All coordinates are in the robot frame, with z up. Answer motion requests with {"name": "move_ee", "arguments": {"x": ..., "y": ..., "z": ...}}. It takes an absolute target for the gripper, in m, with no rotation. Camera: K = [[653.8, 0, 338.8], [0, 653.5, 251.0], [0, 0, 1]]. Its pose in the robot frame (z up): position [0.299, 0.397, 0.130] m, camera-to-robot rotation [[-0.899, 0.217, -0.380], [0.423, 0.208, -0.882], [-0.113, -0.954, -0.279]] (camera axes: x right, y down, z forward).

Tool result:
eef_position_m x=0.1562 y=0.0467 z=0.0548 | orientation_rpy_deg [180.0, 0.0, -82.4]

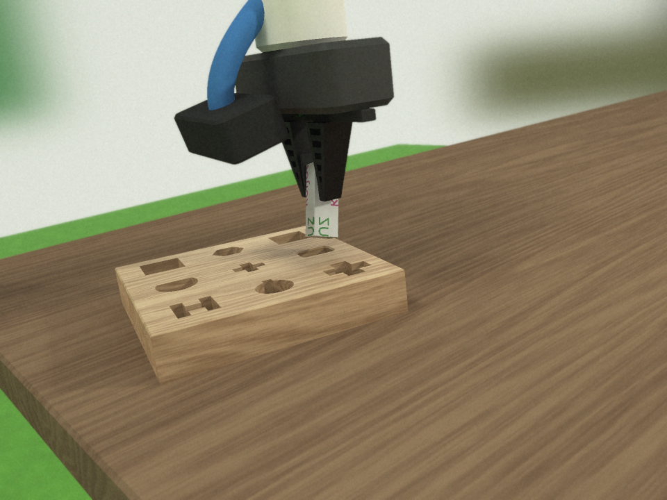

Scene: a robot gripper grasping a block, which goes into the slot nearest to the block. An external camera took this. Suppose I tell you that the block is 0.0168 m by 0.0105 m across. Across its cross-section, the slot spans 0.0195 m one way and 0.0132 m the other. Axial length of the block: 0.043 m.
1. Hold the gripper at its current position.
{"name": "move_ee", "arguments": {"x": 0.1562, "y": 0.0467, "z": 0.0548}}
